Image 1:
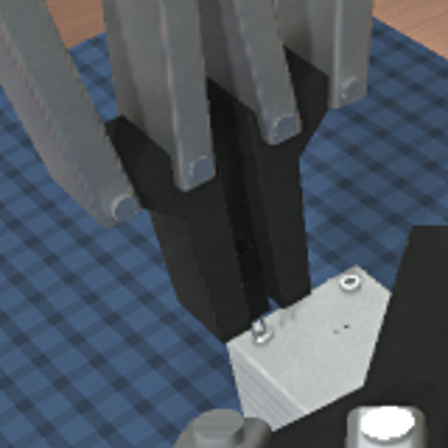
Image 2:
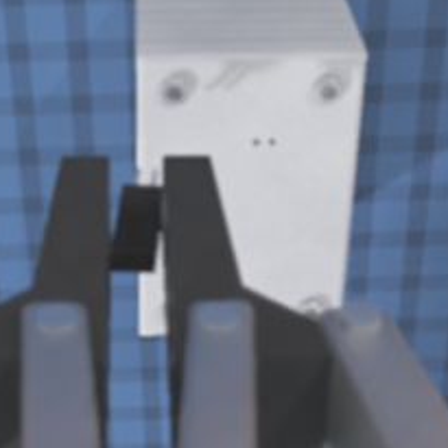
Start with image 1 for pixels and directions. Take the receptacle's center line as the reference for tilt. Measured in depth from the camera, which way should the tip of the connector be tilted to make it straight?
Toward the camera

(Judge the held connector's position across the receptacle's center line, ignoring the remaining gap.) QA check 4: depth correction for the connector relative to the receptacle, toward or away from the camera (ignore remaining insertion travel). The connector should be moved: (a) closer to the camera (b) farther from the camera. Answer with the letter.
b

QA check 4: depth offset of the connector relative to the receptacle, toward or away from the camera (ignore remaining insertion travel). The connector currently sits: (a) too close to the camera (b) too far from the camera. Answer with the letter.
a

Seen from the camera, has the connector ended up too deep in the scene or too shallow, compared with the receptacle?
Too shallow

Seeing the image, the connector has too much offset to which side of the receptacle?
The left

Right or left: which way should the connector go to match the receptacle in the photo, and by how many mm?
Right, 16.4 mm

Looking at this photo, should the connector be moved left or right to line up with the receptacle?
It should be moved right.

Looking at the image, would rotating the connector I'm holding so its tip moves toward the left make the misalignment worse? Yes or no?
No
